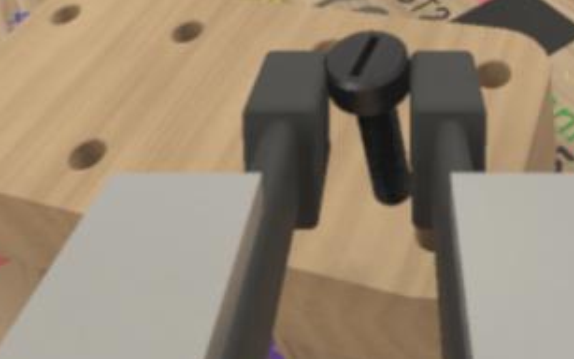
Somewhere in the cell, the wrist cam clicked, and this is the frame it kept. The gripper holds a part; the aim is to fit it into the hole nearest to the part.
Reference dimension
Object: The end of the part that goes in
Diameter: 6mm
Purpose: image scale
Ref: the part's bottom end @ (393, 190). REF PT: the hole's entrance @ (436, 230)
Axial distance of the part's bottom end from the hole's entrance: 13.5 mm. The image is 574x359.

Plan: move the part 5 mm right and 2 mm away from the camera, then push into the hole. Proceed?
Yes. It's already straight, so go ahead.
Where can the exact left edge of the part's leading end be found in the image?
(373, 195)
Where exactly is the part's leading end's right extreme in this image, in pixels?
(412, 186)
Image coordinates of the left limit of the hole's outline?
(414, 235)
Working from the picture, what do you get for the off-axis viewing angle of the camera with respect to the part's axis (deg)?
40.1
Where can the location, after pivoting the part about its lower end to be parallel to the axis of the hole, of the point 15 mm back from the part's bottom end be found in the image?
(376, 119)
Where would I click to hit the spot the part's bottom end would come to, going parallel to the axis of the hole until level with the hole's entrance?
(406, 247)
